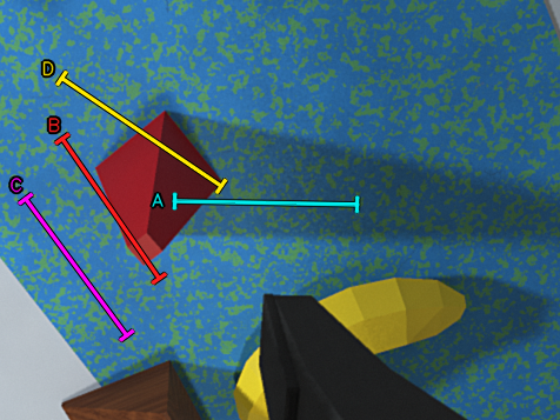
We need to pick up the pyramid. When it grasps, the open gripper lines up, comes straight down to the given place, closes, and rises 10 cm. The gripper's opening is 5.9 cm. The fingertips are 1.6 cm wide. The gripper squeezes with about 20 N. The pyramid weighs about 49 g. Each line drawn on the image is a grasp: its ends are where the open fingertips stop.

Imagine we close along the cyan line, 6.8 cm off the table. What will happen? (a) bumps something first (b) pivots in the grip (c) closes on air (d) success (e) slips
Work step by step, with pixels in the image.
Open fingertips: [174, 201] and [357, 204]
Way in: a finger hits the pyramid at [154, 241].
Answer: a
